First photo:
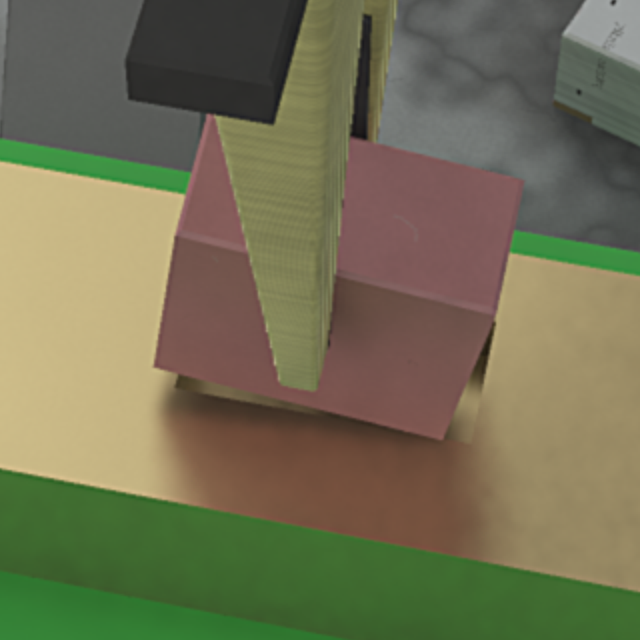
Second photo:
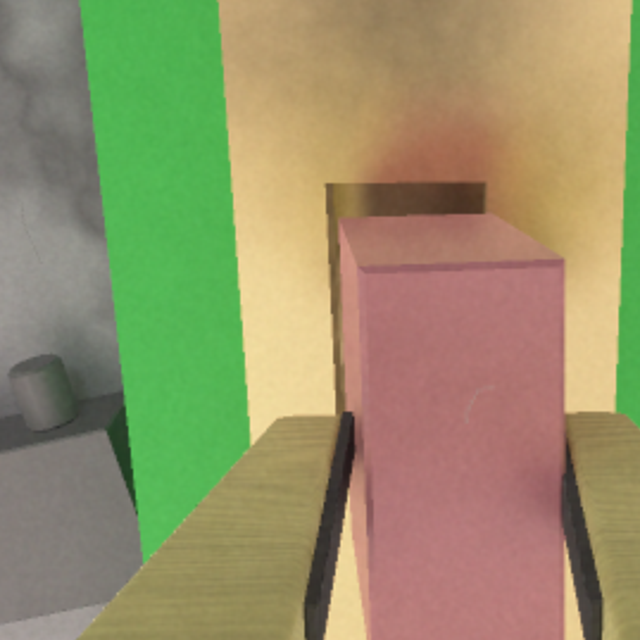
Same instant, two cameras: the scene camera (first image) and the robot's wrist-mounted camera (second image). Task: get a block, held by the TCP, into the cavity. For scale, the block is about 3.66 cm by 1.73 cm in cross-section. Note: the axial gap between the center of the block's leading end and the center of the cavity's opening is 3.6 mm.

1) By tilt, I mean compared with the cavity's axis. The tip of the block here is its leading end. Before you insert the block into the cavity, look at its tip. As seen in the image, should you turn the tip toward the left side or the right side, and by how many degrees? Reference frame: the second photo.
The right side, 6 degrees

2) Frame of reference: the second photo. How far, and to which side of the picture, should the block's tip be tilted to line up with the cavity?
6° to the right

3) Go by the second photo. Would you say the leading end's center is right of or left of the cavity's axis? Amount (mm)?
right, 1.4 mm

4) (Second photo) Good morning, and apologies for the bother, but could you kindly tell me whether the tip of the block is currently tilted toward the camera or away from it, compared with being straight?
Away

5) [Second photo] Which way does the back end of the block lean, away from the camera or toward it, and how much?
Toward the camera, 8 degrees.

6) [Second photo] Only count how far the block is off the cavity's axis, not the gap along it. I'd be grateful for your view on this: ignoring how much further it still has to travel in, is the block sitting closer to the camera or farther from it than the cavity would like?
farther

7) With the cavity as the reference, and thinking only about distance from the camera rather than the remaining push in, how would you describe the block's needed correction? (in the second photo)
Closer to the camera

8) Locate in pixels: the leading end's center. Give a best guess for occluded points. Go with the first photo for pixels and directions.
(312, 342)

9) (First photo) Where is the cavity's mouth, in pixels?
(336, 354)

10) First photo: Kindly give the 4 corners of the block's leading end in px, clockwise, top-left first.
(189, 251), (463, 319), (437, 436), (158, 366)

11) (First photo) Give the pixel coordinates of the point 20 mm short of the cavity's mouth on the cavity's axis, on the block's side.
(338, 266)

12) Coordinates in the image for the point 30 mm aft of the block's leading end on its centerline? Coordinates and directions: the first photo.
(341, 241)

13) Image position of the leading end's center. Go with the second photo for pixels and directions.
(419, 372)

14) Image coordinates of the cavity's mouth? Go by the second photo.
(409, 339)

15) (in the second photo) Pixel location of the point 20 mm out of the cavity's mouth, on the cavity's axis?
(404, 403)

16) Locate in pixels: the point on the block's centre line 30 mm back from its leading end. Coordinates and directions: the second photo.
(452, 444)

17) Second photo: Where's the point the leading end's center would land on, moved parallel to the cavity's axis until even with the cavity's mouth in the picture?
(420, 361)

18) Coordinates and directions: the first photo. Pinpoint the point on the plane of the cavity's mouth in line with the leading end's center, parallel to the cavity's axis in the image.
(312, 357)
